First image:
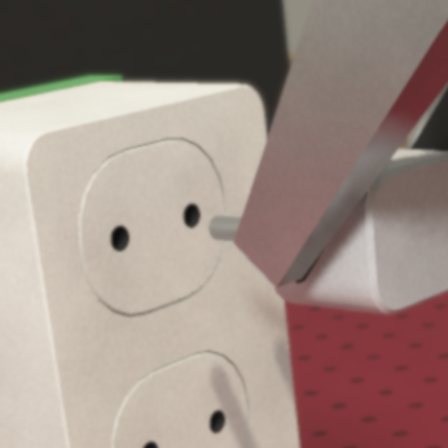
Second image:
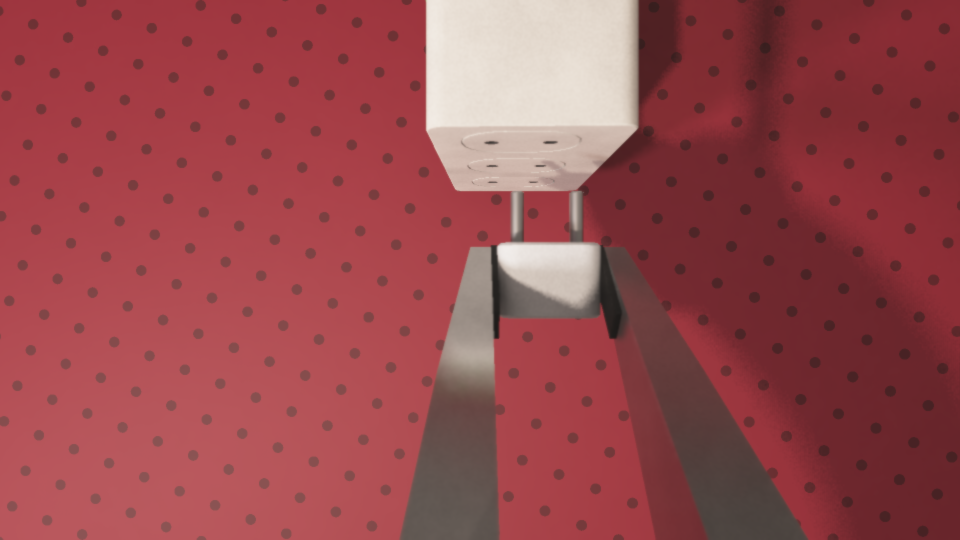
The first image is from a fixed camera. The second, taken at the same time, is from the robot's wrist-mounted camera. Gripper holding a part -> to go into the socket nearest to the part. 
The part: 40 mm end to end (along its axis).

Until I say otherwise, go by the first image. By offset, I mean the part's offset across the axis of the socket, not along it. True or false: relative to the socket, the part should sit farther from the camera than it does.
False
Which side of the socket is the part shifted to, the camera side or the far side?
The far side, 7.6 mm.
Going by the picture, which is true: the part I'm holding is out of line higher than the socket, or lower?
higher
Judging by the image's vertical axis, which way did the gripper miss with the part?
Up
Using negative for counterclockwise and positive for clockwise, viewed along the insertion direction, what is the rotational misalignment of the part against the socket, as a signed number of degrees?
+1.5°
